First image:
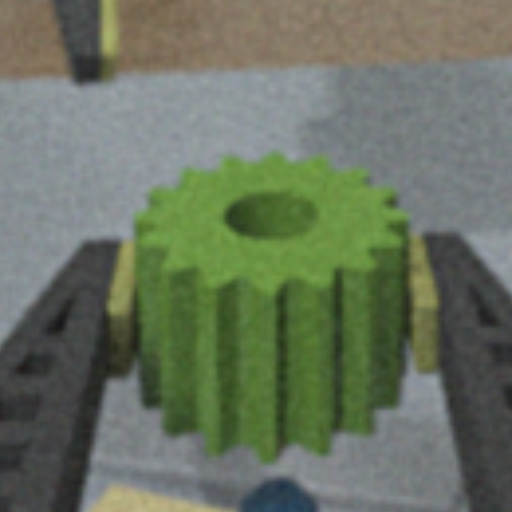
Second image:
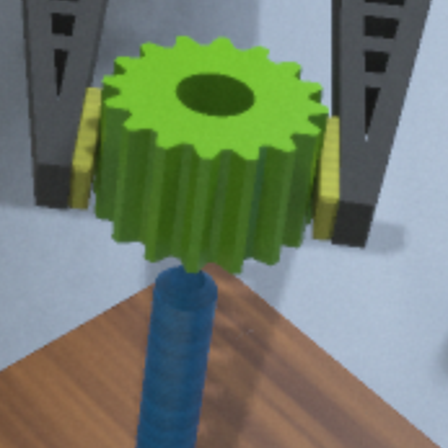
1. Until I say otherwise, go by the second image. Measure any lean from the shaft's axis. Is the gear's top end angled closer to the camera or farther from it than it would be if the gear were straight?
It's angled farther from the camera.
